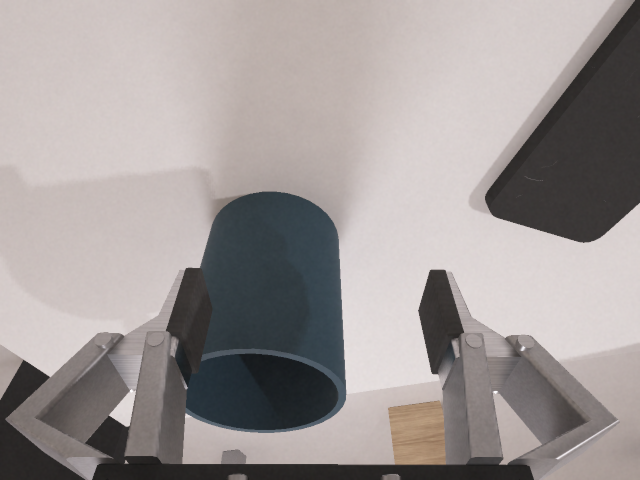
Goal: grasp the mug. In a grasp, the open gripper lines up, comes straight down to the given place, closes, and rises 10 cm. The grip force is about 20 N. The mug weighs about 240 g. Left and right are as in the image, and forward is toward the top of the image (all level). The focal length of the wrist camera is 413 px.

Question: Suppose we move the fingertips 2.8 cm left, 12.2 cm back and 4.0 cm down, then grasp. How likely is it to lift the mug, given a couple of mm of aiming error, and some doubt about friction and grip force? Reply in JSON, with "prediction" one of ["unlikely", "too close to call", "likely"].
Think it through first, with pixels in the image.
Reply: Open fingertips: [211, 364] and [334, 365]
Their height above the table: 5.0 cm
Way in: clear.
The fingers overlap it by 3.8 cm from their tips.
Width at the pads: 1.1 cm
Once gripped, the pads press on it head-on.
Weight: about 240 g
Center of mass: [269, 304], 5.5 cm horizontally from the middle of where it's gripped
The pads can hold that.
Answer: {"prediction": "likely"}
